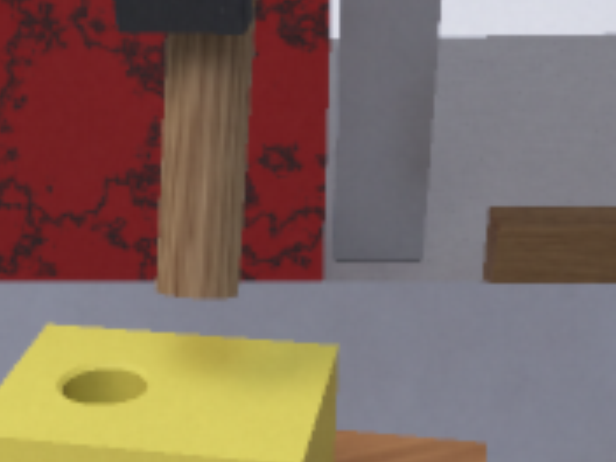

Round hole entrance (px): x=104, y=382
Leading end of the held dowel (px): x=197, y=292
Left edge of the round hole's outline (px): x=62, y=384
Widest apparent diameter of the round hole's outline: 85 px
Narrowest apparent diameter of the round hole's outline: 38 px
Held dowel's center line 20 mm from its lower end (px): x=205, y=143
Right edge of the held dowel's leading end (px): x=238, y=294
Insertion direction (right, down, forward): [0.03, 0.85, 0.52]
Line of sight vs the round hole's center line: 63°
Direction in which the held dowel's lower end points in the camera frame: [-0.05, 0.96, 0.28]
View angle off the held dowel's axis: 82°
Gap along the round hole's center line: 14.9 mm
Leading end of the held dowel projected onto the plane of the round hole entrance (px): x=199, y=389
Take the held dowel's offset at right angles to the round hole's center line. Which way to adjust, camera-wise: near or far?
Far.
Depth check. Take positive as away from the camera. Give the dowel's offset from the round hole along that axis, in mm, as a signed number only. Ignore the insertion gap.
-3.4
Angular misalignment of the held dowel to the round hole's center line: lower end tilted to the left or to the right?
Left
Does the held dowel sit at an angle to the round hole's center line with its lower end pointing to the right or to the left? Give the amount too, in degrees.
5° left
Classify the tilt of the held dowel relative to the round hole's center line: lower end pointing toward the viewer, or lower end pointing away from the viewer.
Toward
